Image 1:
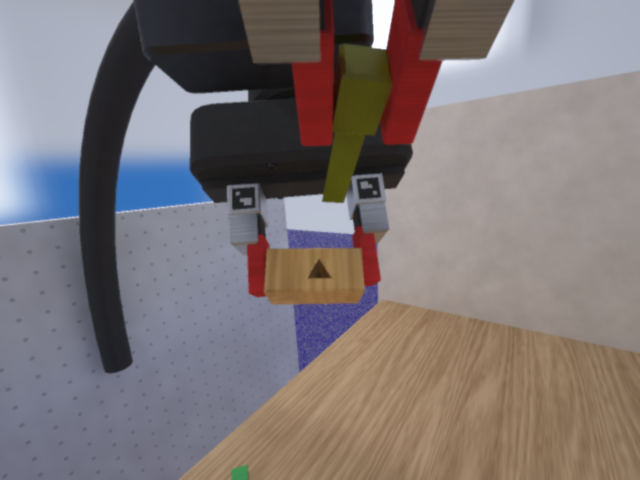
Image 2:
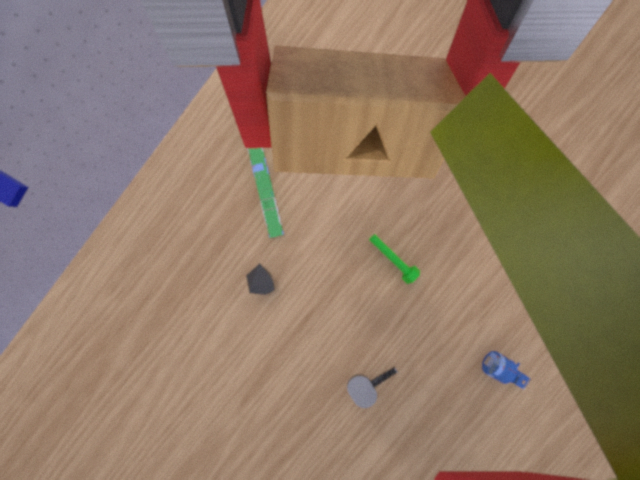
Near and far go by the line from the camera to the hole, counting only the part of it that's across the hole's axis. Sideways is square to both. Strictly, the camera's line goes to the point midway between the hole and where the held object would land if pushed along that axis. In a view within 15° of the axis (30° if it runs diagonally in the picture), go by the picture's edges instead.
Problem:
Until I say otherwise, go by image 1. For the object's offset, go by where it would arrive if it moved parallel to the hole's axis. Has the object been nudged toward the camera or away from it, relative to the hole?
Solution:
Away from it
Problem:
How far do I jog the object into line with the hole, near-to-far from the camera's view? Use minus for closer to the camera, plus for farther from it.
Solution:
-25.5 mm
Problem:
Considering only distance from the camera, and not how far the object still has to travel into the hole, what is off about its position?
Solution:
It is too far from the camera
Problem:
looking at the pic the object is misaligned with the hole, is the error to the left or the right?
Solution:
to the right
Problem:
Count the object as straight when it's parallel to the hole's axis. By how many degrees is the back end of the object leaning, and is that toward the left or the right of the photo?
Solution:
5°, toward the right.
